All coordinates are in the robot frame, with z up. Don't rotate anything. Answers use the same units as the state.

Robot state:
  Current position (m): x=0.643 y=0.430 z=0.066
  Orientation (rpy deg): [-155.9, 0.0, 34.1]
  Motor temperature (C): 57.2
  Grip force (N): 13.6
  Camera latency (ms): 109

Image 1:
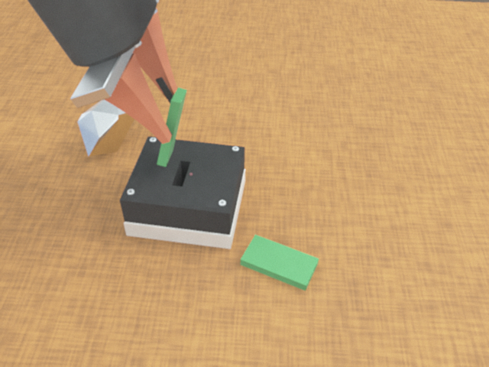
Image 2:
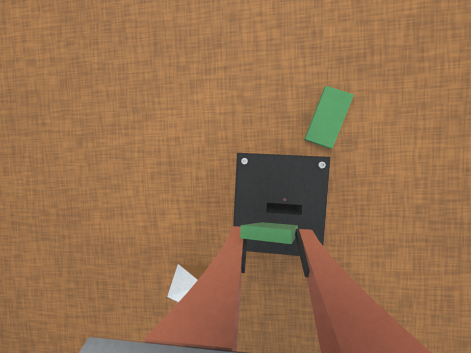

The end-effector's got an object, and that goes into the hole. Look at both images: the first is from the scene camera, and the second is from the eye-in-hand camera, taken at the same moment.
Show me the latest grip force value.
13.6 N
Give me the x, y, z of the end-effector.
x=0.643 y=0.430 z=0.066
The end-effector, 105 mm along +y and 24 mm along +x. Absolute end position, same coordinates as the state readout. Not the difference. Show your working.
Now at x=0.643 y=0.430 z=0.066
Move by x=0.024 y=0.105 z=0.000
x: 0.643 + 0.024 = 0.667
y: 0.430 + 0.105 = 0.535
z: 0.066 + 0.000 = 0.066
=> x=0.667 y=0.535 z=0.066
